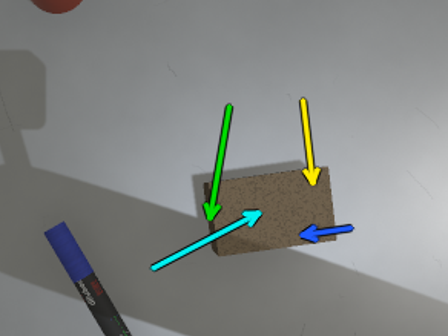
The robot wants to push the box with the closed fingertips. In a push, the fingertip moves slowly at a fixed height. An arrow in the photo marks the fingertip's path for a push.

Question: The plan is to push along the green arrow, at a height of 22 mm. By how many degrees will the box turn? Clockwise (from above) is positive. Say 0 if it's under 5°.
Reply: -33
